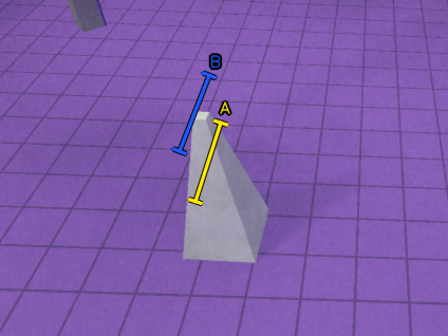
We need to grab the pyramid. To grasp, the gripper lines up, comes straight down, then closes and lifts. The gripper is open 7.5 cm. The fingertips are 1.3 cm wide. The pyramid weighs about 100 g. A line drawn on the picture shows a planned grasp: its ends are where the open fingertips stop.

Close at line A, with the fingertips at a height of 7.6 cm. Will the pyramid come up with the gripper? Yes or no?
Yes
